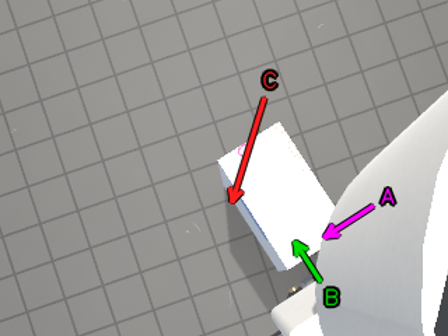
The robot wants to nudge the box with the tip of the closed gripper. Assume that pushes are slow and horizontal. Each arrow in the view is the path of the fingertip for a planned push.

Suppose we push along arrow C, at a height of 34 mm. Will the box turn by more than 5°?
Yes.
